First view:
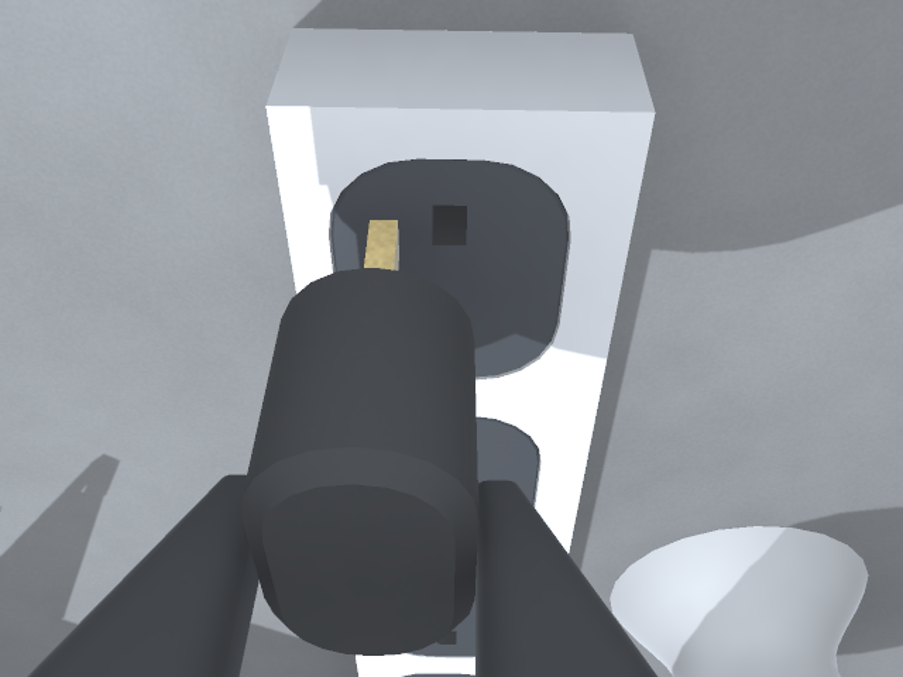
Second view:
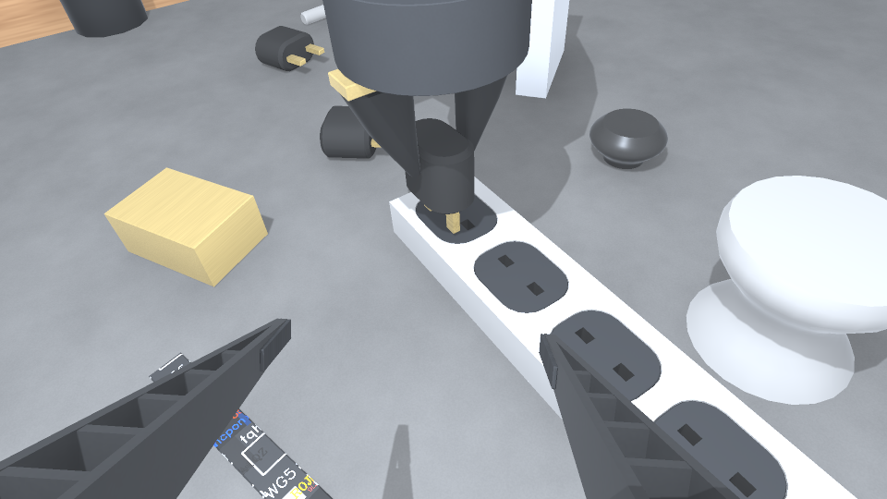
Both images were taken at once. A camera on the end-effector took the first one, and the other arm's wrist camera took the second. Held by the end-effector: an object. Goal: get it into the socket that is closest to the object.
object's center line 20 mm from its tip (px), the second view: (439, 187)
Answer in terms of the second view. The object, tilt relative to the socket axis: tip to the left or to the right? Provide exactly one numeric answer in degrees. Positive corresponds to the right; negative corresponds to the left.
0
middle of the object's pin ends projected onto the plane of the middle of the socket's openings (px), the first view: (389, 284)
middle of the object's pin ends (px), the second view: (441, 218)
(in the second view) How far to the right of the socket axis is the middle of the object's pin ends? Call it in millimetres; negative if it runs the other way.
-7.6
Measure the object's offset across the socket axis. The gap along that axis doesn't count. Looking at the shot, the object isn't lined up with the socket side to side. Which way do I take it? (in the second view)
Right
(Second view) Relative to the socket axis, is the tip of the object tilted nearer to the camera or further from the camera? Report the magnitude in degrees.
2 degrees nearer
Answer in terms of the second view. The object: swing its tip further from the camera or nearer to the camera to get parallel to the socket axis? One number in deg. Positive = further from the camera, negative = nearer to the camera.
+2
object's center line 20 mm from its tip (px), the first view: (380, 388)
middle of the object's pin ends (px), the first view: (388, 293)
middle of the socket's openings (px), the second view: (455, 213)
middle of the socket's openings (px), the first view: (449, 282)
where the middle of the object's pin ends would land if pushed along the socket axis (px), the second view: (441, 221)
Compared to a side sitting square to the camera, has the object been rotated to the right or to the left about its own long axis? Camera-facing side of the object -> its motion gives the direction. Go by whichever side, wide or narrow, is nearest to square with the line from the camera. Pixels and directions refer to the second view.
right
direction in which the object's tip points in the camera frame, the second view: [0.05, 0.72, 0.69]
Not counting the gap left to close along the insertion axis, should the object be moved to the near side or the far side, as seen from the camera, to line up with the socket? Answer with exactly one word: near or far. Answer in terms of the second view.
far
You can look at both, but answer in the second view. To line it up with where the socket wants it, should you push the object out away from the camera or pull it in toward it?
Push out
